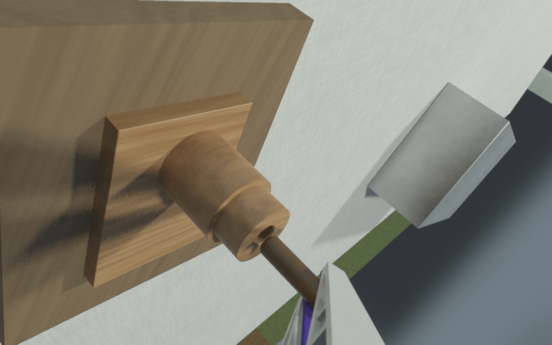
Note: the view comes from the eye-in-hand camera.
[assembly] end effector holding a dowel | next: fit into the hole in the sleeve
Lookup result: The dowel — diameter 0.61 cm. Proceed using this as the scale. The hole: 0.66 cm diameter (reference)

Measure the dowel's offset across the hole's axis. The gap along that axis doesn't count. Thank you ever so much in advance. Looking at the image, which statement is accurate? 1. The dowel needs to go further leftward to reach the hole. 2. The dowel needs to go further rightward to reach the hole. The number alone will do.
2

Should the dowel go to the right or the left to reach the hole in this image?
The right
